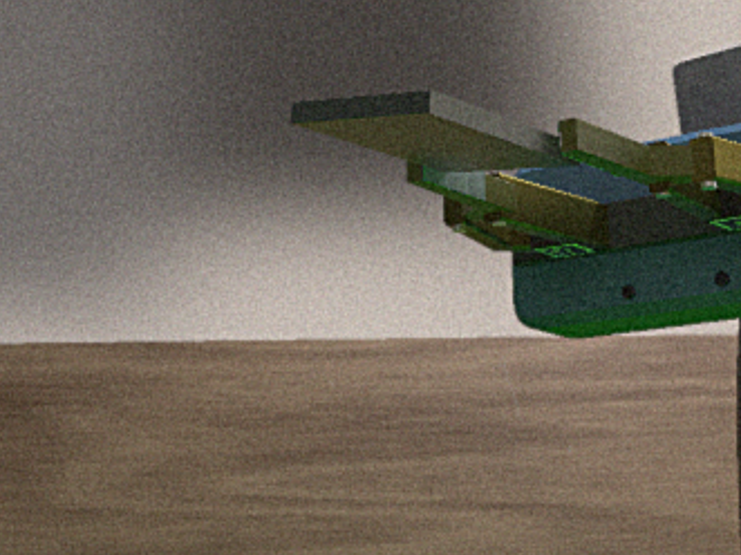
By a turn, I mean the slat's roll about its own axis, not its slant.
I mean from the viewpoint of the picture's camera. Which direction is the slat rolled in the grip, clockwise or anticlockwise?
Clockwise

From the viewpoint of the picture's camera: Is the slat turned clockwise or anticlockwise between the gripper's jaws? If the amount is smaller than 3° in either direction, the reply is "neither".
Clockwise

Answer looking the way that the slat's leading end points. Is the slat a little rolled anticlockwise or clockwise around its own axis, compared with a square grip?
Anticlockwise
